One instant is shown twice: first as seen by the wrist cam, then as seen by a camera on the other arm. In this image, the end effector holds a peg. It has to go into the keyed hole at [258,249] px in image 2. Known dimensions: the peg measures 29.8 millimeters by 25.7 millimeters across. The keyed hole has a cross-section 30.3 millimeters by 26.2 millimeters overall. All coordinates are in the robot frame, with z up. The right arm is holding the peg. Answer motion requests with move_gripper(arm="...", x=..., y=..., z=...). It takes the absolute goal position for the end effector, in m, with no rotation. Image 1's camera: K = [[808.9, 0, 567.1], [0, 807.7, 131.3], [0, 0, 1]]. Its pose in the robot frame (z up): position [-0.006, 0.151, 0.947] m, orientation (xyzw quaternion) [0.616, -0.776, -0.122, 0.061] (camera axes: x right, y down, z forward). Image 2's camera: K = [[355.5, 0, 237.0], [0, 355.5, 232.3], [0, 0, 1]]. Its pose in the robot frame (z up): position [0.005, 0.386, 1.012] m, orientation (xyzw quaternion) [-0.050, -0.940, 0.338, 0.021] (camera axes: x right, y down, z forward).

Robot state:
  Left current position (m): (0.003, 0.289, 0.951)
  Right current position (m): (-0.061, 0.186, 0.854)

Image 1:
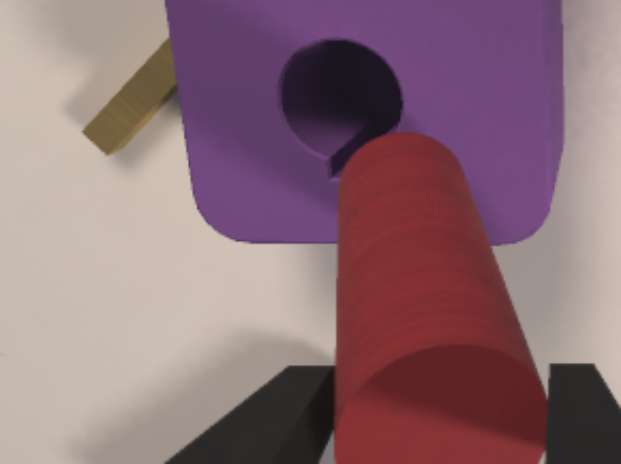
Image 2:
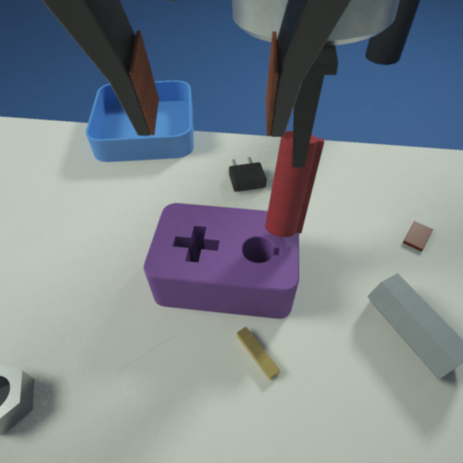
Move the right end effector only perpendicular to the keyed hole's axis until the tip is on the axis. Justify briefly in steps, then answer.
Now at (-0.061, 0.186, 0.854)
Move by (0.019, 0.011, 0.000)
x: -0.061 + 0.019 = -0.042
y: 0.186 + 0.011 = 0.197
z: 0.854 + 0.000 = 0.854
Answer: move_gripper(arm="right", x=-0.042, y=0.197, z=0.854)
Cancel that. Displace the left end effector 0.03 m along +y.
move_gripper(arm="left", x=0.003, y=0.319, z=0.951)
